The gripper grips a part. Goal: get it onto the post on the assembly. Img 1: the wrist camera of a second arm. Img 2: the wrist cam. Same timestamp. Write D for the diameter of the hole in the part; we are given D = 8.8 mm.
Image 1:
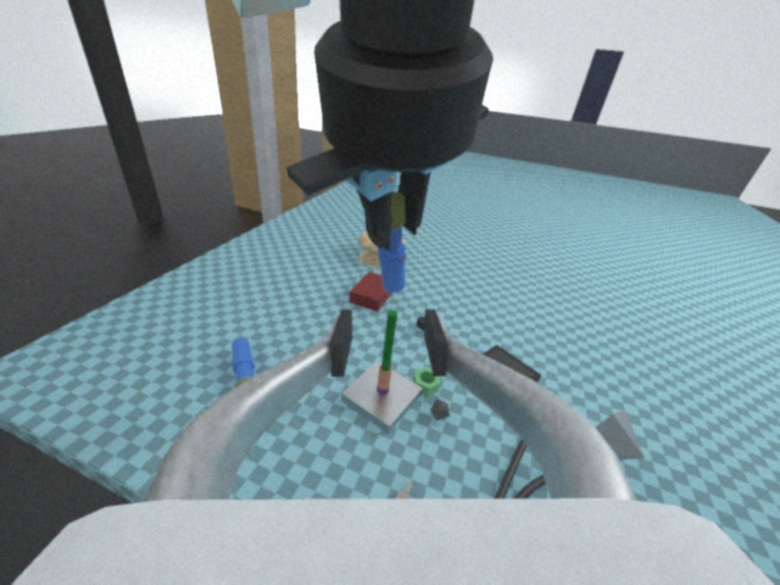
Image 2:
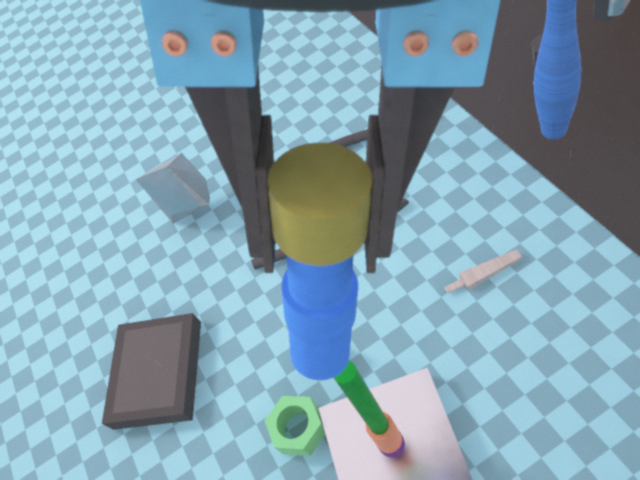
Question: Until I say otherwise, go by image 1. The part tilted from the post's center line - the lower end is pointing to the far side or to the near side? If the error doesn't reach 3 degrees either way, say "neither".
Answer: far side

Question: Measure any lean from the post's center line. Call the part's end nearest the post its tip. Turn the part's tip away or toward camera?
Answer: toward

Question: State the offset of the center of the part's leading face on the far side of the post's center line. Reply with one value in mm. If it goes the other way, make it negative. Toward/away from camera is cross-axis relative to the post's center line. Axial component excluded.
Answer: 3.6

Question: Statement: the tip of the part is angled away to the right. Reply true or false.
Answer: true

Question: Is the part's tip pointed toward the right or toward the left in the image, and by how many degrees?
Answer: Toward the right, 8°
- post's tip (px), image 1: (392, 313)
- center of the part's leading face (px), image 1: (394, 284)
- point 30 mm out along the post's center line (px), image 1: (396, 282)
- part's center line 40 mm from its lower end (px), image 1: (391, 245)
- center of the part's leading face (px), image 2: (319, 353)
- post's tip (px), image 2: (343, 371)
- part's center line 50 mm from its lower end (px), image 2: (319, 257)
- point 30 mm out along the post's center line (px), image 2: (320, 336)
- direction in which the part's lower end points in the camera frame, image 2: [0.00, 0.61, 0.79]
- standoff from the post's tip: 25.6 mm
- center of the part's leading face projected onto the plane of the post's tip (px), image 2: (339, 381)
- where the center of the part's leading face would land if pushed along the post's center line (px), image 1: (391, 310)

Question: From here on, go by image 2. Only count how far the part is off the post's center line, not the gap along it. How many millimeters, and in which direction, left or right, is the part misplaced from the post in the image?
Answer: 1.4 mm, left

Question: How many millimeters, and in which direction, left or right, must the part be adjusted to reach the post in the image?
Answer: 1.4 mm, right

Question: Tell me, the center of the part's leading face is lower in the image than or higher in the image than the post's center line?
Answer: lower

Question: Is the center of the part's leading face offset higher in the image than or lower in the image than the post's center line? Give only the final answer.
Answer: lower
